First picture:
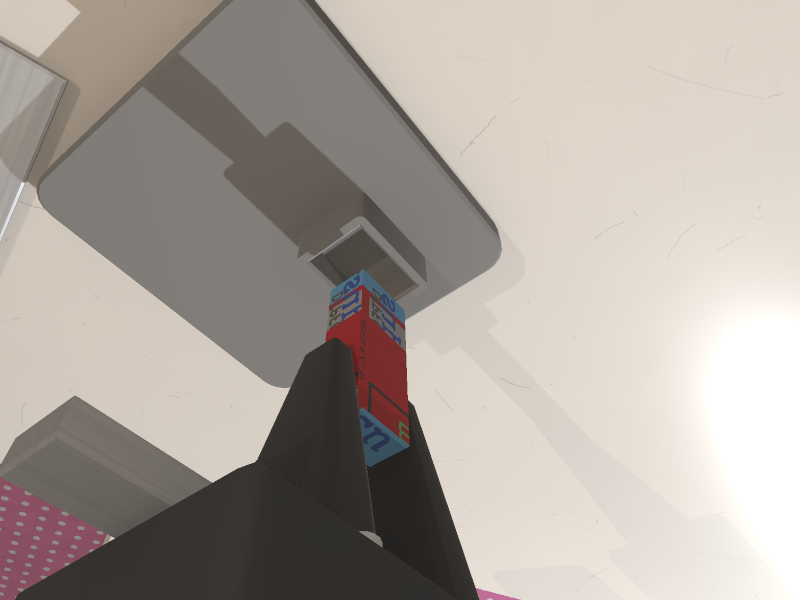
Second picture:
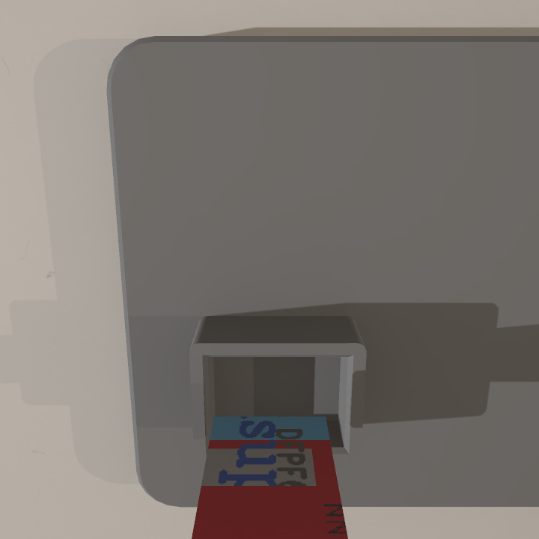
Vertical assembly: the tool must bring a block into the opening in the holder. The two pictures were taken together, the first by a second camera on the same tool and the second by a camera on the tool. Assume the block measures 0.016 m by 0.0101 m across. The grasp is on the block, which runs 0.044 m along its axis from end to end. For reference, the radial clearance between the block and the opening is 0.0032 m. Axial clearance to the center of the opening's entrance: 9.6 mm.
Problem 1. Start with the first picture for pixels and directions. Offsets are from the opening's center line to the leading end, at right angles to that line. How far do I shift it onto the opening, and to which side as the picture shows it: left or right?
1.5 mm to the left
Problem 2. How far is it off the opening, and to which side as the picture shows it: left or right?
1.5 mm to the right
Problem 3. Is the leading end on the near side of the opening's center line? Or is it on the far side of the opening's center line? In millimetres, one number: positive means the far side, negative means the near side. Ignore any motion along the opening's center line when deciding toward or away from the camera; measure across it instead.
0.4
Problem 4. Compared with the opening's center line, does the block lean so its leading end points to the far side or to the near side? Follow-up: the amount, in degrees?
0°
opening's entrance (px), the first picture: (363, 274)
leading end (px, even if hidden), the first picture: (368, 299)
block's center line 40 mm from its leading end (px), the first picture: (364, 424)
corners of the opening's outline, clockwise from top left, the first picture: (309, 262), (359, 227), (415, 285), (366, 316)
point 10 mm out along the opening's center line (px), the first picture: (362, 298)
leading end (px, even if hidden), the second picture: (269, 444)
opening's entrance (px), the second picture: (277, 405)
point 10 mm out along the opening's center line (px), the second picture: (278, 441)
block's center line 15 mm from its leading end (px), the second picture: (269, 517)
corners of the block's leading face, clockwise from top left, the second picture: (218, 417), (321, 417), (319, 470), (219, 470)
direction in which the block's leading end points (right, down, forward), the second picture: [0.00, -0.28, 0.96]
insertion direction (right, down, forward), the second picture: [0.00, -0.28, 0.96]
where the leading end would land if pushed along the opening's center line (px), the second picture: (269, 410)
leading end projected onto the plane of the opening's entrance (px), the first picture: (369, 276)
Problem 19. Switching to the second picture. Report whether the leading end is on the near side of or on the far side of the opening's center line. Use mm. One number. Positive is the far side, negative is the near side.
0.8
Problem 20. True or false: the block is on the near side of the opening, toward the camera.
False
